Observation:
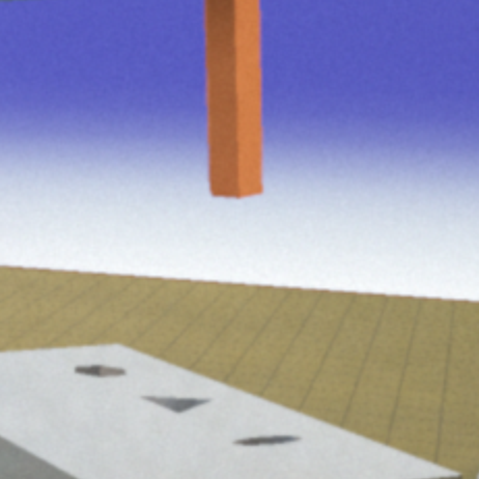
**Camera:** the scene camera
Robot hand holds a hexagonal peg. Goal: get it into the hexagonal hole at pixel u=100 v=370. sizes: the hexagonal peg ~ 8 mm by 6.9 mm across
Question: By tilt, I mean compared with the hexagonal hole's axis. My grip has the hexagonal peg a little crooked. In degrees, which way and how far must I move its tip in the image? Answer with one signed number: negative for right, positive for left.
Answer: 4°

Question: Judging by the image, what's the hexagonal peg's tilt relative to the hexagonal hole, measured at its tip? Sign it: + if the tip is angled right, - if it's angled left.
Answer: 4°

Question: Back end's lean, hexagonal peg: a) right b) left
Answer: b

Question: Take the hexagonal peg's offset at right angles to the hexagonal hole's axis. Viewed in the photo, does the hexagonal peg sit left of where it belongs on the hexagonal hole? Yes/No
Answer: No

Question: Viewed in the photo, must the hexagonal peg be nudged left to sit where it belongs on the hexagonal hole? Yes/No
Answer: Yes

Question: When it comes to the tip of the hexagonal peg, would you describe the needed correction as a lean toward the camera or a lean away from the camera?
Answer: Toward

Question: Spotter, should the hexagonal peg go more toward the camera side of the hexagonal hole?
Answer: No
